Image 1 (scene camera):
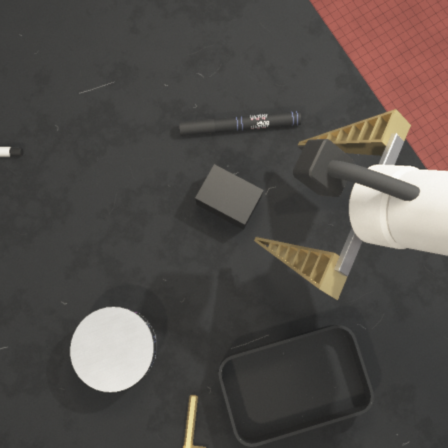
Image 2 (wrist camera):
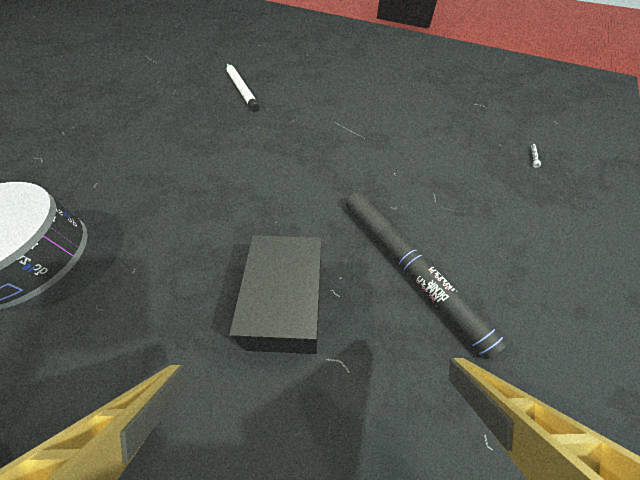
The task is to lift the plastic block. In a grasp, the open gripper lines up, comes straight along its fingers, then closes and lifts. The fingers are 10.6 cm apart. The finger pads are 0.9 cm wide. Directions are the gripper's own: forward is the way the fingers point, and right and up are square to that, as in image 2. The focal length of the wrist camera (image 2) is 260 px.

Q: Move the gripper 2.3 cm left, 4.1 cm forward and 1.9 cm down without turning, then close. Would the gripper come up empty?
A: Yes.

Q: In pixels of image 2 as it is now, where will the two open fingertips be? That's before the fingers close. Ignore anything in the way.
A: [182, 365] and [370, 360]

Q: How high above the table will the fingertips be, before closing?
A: 0.8 cm
